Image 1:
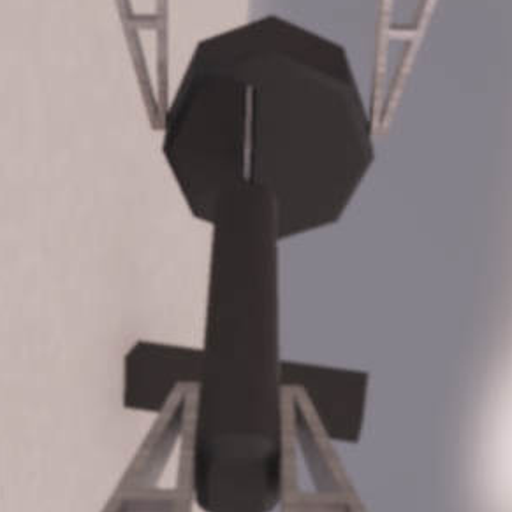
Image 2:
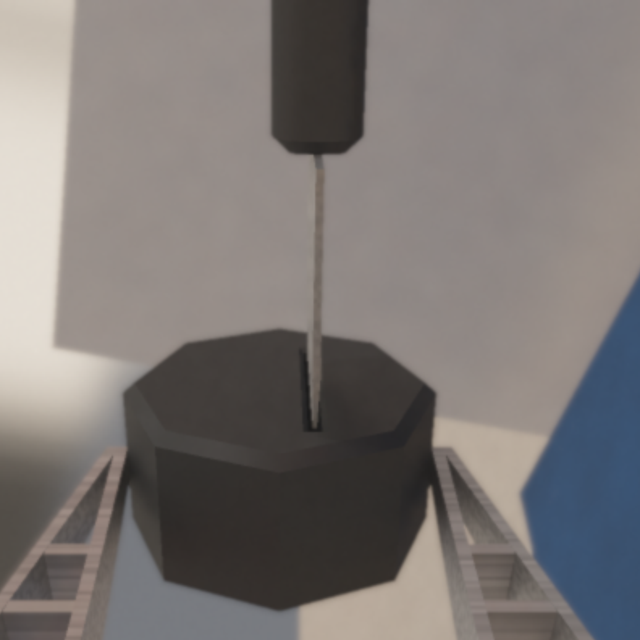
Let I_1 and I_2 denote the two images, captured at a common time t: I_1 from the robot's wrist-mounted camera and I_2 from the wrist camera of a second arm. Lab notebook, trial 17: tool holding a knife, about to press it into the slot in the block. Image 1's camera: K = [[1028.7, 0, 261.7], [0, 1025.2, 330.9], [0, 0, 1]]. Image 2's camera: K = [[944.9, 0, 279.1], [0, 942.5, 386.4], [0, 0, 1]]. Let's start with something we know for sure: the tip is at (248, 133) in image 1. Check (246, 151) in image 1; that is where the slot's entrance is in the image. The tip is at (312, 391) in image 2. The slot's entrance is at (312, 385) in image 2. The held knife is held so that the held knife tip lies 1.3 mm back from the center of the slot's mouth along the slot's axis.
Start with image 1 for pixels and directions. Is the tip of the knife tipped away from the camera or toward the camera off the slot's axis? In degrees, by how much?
0 deg
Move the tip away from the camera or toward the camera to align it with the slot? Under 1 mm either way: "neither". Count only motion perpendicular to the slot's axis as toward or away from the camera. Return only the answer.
away
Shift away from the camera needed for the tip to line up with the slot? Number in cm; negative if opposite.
0.49
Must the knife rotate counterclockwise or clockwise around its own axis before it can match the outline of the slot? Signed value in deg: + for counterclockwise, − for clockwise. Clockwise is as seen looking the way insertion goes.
0
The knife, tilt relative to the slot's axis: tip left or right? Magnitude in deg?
0 deg
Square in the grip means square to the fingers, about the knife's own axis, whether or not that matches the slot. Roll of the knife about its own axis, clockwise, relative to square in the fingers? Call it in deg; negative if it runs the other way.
0
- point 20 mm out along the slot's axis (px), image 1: (245, 195)
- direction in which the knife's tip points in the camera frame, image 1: [0.00, -0.59, 0.81]
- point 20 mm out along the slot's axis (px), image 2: (314, 255)
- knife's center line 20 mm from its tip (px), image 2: (314, 257)
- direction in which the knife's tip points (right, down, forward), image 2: [0.00, 0.90, 0.43]
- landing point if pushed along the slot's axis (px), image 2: (311, 400)
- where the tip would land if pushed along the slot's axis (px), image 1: (248, 131)
